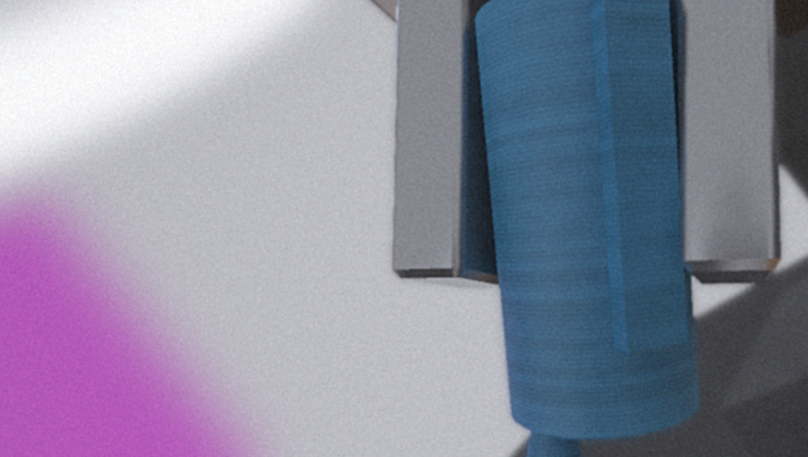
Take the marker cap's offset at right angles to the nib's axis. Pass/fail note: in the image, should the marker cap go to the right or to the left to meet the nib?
To the left

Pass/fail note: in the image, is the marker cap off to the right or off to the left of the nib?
Off to the right

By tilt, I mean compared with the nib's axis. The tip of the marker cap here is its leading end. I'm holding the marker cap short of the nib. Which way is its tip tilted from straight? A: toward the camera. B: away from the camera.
B

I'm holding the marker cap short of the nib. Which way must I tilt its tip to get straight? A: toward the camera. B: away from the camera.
A

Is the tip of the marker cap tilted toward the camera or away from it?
away

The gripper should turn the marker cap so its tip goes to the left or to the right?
So the tip goes to the left.

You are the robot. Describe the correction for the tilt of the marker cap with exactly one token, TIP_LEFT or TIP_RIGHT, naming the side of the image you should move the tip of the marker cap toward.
TIP_LEFT

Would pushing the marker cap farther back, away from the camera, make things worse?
No
